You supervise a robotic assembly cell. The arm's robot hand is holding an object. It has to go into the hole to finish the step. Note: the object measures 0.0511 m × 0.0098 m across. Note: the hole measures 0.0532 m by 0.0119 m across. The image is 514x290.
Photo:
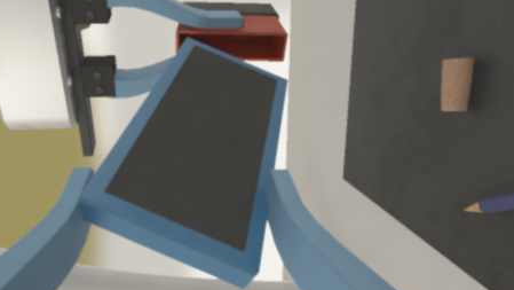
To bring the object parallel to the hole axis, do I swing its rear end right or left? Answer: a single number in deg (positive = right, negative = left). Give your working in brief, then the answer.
Leading end at [234, 66]
50 mm back along its center line: [210, 125]
If it were straight, that would be at [242, 113]
The difference has a component of 33.1 px left
At about 2.7 px/mm, that's 33.1 / 2.7 = 12.3 mm
Its rear end leans asin(12.3 / 50) = 14° that way, so its leading end points right
=> 14

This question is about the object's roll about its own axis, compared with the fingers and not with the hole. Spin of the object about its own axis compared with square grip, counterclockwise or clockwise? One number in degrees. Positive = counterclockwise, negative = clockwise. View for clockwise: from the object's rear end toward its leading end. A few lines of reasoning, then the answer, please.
Across its leading end, its midline runs from [186, 46] to [281, 86]
Square in the fingers, that would run from [184, 59] to [286, 73]
So it's rolled about 16° clockwise
=> -16

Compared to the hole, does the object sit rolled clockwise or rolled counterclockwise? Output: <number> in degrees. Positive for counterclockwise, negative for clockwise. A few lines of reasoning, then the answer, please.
Across its leading end, its midline runs from [186, 46] to [281, 86]
Matched to the hole, that would run from [184, 60] to [286, 72]
So it's rolled about 18° clockwise
=> -18

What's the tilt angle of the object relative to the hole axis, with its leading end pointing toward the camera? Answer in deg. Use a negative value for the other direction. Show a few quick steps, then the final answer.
Leading end at [234, 66]
50 mm back along its center line: [210, 125]
If it were straight, that would be at [242, 113]
The difference has a component of 8.7 px away from the camera
At about 2.38 px/mm, that's 8.7 / 2.38 = 3.7 mm
Its rear end leans asin(3.7 / 50) = 4° that way, so its leading end points toward the camera
=> 4

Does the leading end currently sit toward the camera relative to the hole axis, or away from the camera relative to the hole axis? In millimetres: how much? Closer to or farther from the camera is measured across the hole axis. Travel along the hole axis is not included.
4.6 mm away

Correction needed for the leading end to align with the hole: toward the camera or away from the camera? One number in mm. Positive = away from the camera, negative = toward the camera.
-4.6
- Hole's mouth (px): [230, 46]
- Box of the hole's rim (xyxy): [178, 33, 285, 59]
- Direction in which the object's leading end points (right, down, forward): [0.28, -0.62, 0.73]
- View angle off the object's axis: 28 degrees
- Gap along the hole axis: 16.8 mm
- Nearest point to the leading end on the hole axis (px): [232, 57]
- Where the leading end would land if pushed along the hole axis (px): [232, 55]
